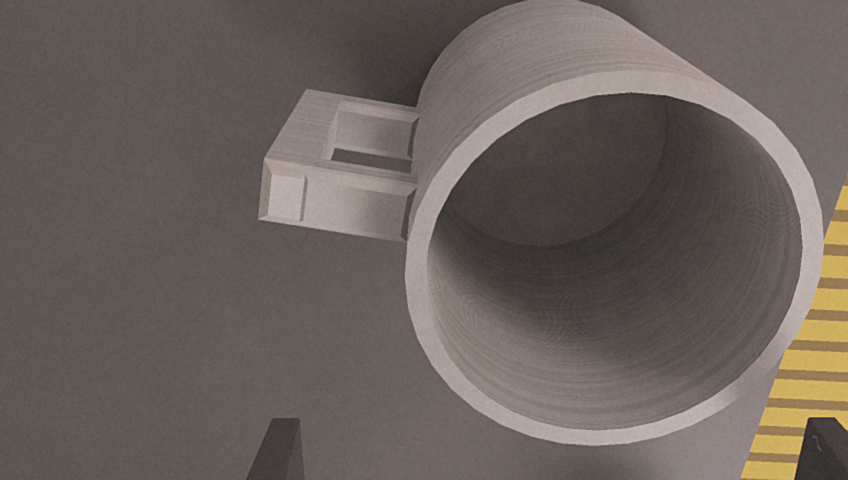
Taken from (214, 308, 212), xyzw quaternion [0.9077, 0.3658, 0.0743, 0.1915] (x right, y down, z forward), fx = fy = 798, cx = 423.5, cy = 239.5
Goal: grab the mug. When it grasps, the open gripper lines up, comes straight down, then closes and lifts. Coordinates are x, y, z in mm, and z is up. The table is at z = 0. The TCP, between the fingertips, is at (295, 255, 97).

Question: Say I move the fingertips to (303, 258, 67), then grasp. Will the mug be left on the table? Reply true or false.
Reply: true

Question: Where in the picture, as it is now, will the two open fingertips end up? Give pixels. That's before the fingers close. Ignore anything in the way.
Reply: (359, 383) and (769, 382)

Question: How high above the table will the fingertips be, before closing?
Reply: 67 mm
